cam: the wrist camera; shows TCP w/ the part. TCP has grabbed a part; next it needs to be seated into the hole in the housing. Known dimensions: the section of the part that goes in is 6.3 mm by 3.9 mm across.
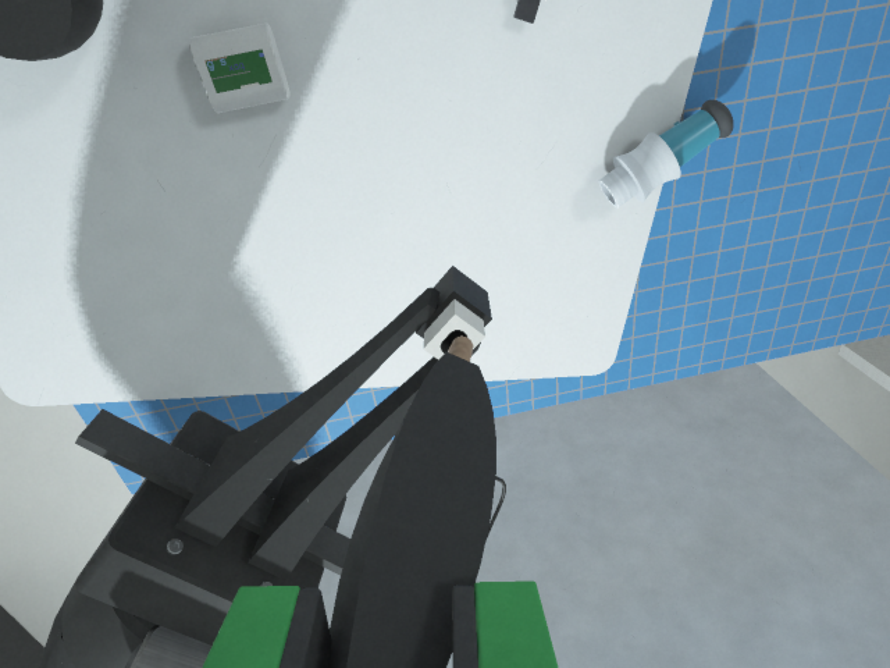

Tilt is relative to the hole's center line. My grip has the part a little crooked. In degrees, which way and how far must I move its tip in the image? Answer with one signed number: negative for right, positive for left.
9.7°
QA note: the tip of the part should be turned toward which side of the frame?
Left
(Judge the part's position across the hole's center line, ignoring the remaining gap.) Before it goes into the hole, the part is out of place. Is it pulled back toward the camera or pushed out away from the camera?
Pulled back
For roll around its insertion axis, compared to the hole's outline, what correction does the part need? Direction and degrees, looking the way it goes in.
Clockwise 16.1°
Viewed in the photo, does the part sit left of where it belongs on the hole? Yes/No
No
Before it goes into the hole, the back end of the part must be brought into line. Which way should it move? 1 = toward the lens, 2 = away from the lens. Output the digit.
1
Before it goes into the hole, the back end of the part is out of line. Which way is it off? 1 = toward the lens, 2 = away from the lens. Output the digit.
2
